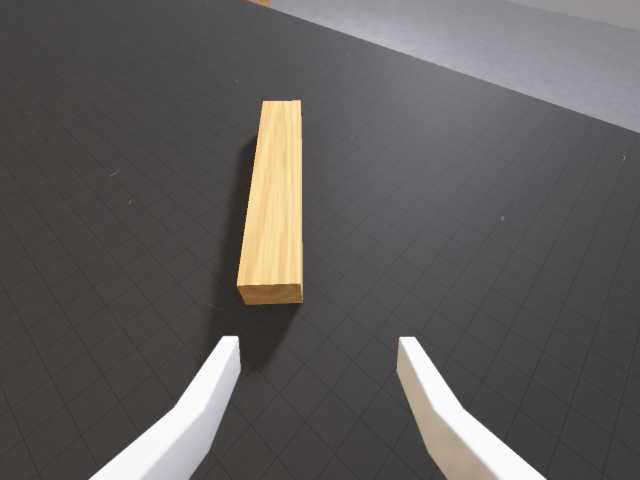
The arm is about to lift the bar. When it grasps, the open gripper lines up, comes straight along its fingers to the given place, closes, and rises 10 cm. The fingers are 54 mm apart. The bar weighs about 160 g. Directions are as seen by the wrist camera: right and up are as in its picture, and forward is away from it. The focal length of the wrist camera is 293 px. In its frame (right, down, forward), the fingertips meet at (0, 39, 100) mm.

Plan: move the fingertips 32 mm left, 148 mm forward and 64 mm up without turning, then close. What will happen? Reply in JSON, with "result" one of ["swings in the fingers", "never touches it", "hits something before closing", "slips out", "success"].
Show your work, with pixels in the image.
Open fingertips: (249, 210) and (313, 210)
Their height above the table: 10 mm
Way in: clear.
The fingers overlap it by 38 mm from their tips.
Width at the pads: 41 mm
Once gripped, the pads press on it head-on.
Weight: about 160 g
Center of mass: (278, 181)
The pads can hold that.
Answer: {"result": "success"}

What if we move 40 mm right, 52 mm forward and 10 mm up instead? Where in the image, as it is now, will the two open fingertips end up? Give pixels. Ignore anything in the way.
(344, 295) and (447, 295)

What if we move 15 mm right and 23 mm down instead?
(284, 420) and (442, 420)

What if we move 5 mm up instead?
(239, 339) and (398, 339)
